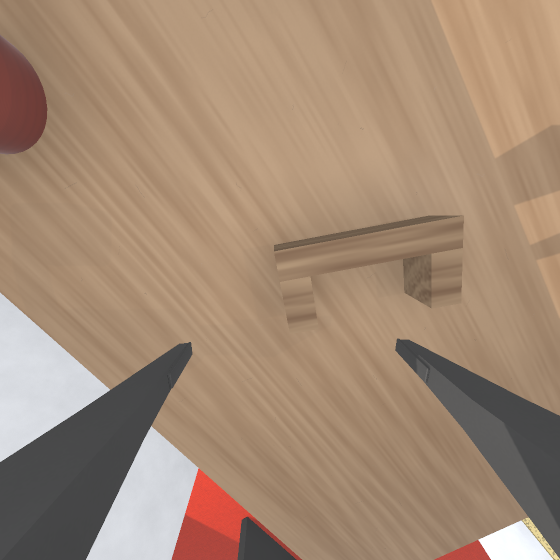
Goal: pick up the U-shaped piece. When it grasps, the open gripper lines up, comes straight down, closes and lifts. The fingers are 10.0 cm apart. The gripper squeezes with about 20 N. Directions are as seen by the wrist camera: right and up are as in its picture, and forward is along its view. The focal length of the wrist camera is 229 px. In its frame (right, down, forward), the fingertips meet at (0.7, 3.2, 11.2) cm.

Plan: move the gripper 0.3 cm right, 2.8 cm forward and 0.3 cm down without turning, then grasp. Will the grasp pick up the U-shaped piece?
No.

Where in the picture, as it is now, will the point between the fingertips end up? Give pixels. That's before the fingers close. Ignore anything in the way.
(296, 338)

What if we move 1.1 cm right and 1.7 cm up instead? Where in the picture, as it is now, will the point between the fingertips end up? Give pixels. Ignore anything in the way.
(317, 311)

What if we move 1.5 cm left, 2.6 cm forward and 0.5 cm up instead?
(268, 324)

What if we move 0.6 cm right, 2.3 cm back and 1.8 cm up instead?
(315, 315)

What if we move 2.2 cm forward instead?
(292, 335)

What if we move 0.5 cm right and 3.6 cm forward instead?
(299, 330)

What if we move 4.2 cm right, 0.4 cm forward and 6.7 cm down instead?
(377, 474)

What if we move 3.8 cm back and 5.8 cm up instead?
(302, 201)
